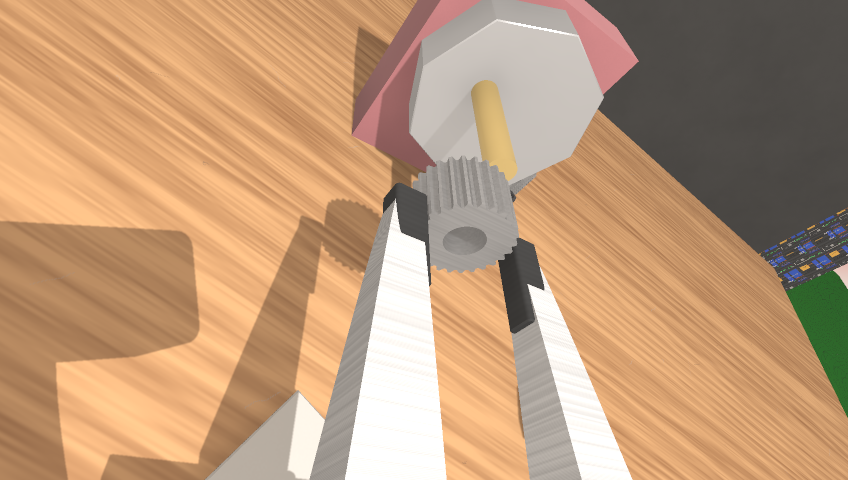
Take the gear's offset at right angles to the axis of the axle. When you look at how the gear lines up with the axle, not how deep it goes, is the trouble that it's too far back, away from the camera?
No

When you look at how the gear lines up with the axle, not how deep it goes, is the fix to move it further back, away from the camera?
Yes

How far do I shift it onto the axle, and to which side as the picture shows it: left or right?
15.6 mm to the right

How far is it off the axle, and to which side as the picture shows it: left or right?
15.6 mm to the left

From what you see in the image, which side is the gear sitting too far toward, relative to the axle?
The left
